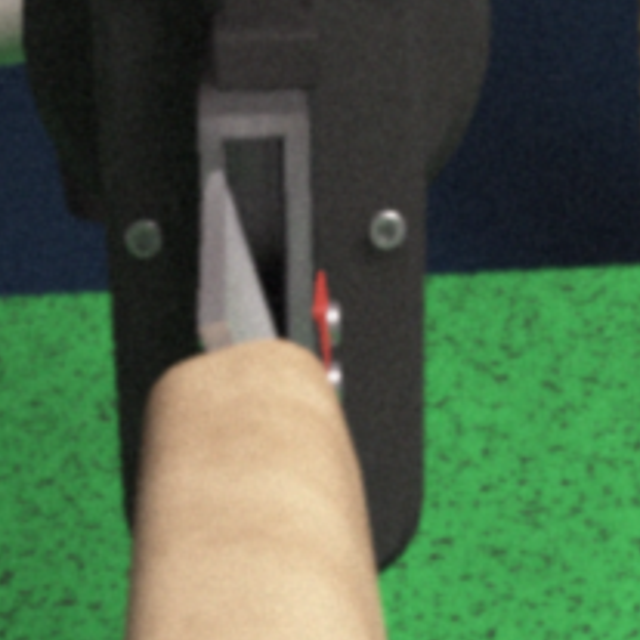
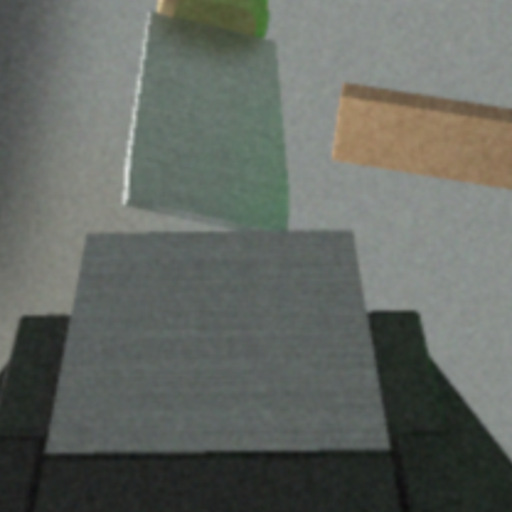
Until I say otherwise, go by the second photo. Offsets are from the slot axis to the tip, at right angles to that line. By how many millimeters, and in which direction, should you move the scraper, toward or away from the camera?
1 mm away from the camera
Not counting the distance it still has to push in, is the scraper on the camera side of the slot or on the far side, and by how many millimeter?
On the camera side, 1 mm.
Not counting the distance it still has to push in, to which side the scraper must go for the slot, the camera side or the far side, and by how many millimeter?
To the far side, 1 mm.
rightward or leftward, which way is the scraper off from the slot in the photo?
leftward
